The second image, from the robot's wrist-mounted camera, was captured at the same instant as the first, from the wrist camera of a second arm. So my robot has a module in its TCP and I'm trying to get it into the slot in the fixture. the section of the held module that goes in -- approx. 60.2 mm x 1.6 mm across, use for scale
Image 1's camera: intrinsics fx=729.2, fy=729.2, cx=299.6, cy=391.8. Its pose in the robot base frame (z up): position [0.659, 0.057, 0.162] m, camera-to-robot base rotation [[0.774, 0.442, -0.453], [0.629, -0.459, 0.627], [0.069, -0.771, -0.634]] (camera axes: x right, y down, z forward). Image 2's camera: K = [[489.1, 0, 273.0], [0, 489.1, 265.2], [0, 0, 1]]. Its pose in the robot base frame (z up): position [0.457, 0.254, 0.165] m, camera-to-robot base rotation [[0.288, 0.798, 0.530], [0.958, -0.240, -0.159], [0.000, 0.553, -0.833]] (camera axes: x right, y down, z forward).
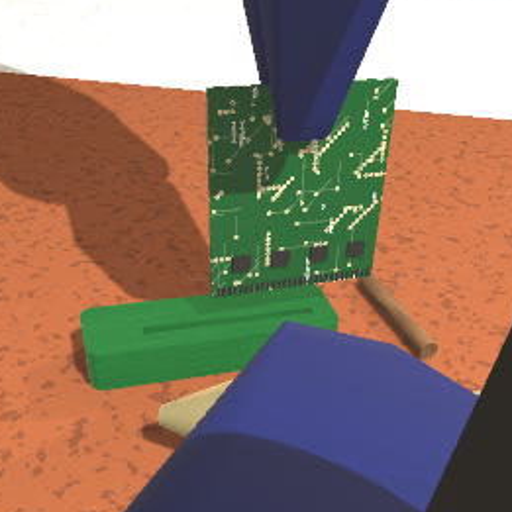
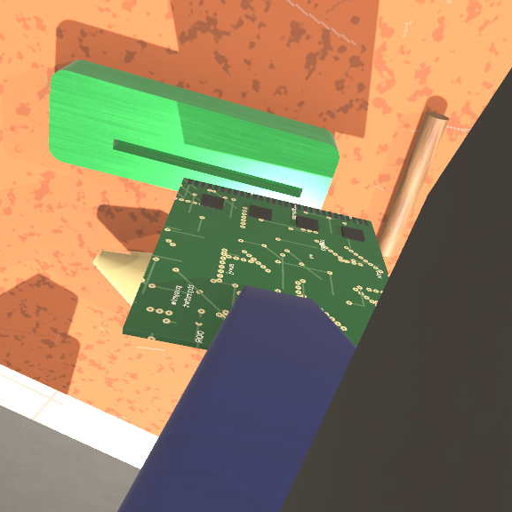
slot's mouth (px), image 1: [230, 320]
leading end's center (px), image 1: [293, 286]
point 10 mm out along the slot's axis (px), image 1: [230, 296]
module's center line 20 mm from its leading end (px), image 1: [296, 235]
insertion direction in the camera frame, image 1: [-0.07, 0.77, 0.63]
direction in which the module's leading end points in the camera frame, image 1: [-0.06, 0.77, 0.64]
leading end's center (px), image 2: [279, 201]
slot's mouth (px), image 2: [210, 169]
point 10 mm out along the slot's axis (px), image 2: [206, 182]
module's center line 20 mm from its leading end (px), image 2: [279, 233]
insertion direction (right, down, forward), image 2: [0.00, -0.55, 0.83]
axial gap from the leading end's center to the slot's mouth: 11 mm
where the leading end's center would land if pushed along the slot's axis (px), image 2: [278, 186]
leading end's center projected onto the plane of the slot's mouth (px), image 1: [291, 312]

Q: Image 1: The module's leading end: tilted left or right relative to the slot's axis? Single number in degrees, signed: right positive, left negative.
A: 1

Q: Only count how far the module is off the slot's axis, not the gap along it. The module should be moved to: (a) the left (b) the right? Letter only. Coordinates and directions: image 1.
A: a

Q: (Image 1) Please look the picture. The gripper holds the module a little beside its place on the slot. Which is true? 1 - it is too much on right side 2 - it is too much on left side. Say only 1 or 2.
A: 1

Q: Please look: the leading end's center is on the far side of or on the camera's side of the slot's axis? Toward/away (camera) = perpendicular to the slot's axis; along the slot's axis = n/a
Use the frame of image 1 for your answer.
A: far side

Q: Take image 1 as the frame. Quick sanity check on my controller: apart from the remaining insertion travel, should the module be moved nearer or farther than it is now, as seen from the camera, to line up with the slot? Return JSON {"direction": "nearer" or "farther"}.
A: {"direction": "nearer"}

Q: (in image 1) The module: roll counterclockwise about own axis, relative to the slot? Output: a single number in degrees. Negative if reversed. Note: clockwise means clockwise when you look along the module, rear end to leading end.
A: 2

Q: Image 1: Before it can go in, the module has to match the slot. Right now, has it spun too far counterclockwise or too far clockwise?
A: counterclockwise

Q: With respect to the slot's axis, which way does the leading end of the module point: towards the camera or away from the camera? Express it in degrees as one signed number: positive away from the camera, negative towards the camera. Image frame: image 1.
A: 0

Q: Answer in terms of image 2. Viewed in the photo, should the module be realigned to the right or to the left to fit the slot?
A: Left

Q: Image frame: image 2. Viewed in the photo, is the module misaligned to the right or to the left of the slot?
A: Right
